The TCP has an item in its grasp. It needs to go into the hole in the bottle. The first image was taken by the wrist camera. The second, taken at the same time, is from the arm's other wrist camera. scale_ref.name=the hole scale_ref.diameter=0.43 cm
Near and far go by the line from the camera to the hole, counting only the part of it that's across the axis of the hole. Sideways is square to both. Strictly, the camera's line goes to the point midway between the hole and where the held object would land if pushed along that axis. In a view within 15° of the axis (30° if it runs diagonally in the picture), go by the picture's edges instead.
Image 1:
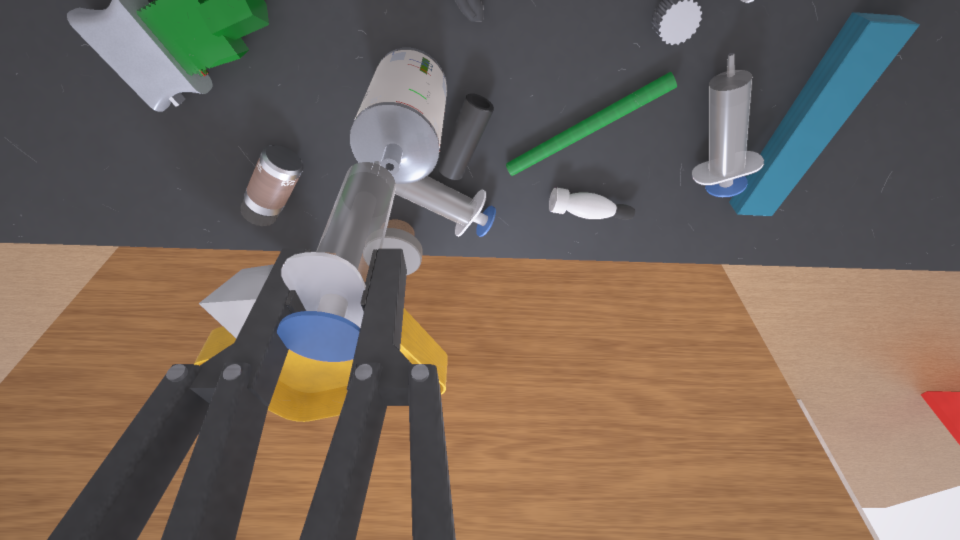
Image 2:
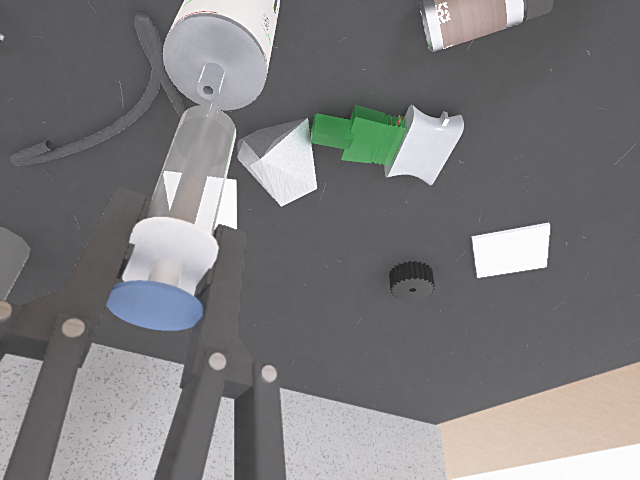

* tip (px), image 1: (377, 163)
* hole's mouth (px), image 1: (389, 166)
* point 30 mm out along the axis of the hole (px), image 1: (379, 206)
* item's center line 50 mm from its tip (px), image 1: (354, 235)
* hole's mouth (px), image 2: (207, 90)
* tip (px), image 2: (215, 105)
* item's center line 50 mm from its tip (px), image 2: (190, 189)
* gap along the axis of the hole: 0.26 cm
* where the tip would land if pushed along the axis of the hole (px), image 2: (216, 101)
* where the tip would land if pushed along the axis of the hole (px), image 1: (378, 160)

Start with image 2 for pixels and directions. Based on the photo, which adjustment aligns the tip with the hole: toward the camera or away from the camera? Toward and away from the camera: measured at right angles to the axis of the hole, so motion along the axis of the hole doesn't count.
toward

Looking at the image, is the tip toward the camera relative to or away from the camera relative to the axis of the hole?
away

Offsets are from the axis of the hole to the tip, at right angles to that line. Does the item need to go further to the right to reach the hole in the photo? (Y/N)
N

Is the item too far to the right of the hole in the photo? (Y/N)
Y
